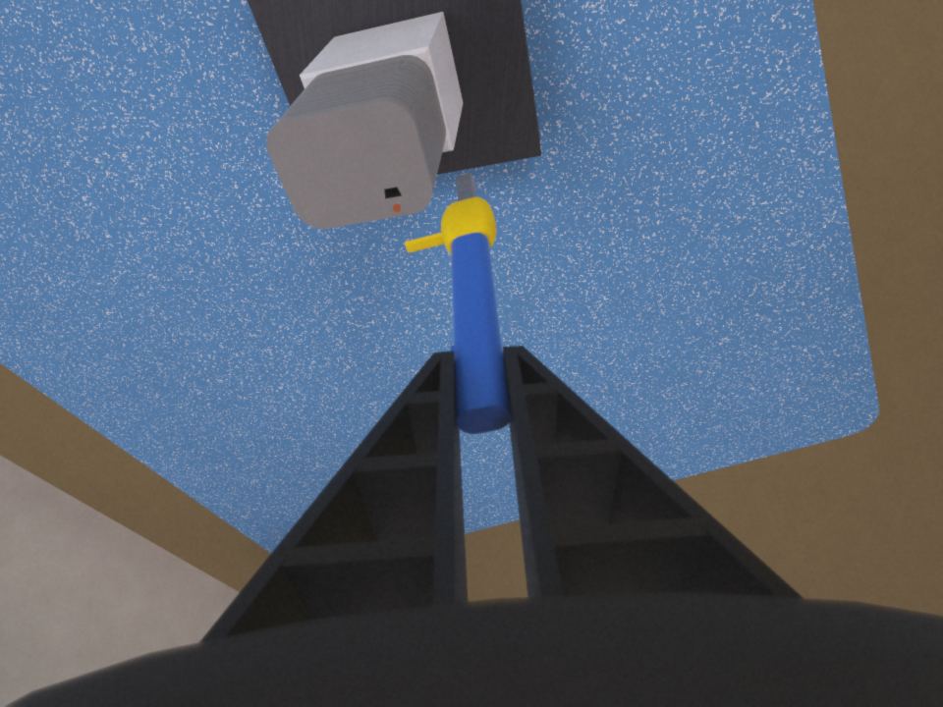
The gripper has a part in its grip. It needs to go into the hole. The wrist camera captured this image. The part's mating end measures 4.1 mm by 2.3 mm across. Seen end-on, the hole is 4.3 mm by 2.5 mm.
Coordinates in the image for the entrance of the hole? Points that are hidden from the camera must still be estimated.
[392, 192]
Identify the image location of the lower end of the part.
[464, 179]
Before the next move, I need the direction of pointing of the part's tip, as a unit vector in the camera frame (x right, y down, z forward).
[-0.04, -0.67, 0.74]
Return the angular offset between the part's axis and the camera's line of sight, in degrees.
25
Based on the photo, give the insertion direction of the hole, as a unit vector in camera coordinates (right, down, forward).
[0.06, -0.66, 0.75]
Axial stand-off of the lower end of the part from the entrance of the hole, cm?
1.1 cm
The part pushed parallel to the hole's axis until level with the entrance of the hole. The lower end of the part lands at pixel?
[467, 158]
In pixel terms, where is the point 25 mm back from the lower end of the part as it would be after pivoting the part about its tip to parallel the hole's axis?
[455, 238]
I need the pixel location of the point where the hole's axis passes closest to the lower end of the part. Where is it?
[384, 214]
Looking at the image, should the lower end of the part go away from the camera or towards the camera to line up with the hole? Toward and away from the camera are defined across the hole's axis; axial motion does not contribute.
Away
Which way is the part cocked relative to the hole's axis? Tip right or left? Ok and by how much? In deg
6° left
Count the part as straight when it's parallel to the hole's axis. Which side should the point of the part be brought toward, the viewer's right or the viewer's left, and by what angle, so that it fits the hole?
The viewer's right, 6°
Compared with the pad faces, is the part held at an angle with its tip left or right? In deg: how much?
0°
